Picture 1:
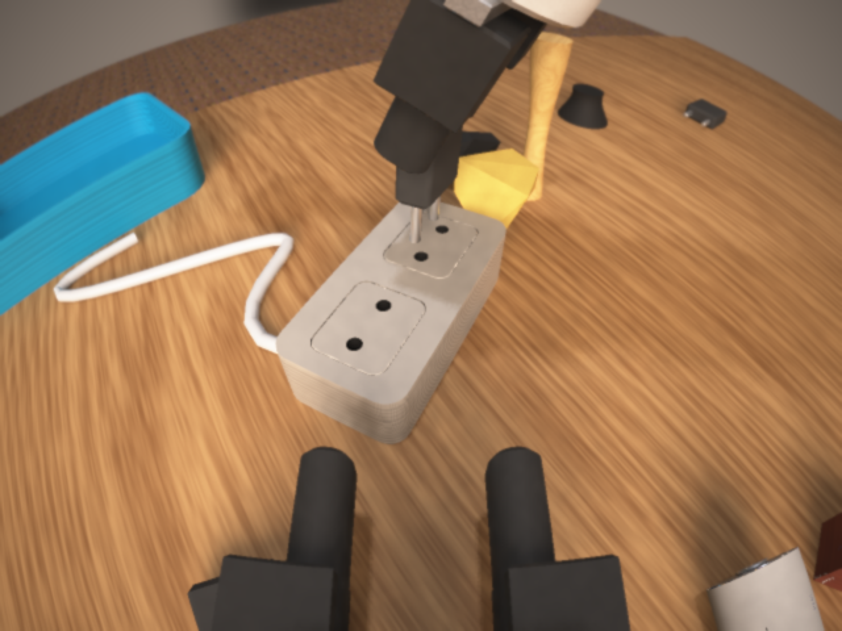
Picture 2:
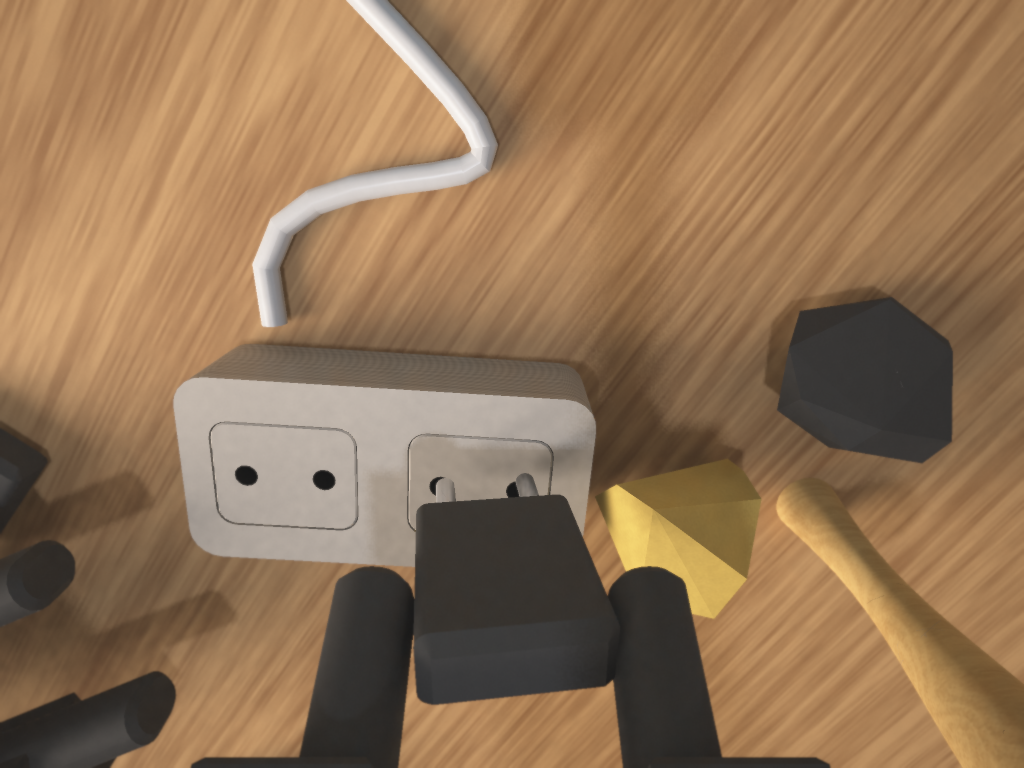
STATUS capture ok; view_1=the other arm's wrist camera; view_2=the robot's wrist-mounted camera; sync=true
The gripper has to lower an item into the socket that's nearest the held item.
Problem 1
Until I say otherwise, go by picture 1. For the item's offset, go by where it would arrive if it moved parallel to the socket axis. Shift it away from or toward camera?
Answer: Toward
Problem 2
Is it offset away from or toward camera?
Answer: Away
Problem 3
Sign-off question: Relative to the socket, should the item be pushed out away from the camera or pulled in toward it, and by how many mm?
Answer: In toward the camera, 3.1 mm
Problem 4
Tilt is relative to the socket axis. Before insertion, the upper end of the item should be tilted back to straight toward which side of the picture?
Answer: Left
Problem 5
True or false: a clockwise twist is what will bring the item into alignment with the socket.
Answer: True
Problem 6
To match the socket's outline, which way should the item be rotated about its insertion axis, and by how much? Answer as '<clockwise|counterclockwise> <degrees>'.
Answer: clockwise 4
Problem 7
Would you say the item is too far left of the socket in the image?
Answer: Yes
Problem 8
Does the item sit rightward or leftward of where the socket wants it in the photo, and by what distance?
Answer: Leftward, 3.1 mm
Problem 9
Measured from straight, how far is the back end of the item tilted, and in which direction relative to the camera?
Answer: 7°, away from the camera
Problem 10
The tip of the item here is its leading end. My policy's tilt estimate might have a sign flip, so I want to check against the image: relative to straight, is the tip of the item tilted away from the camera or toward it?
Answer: The tip is tilted toward the camera.
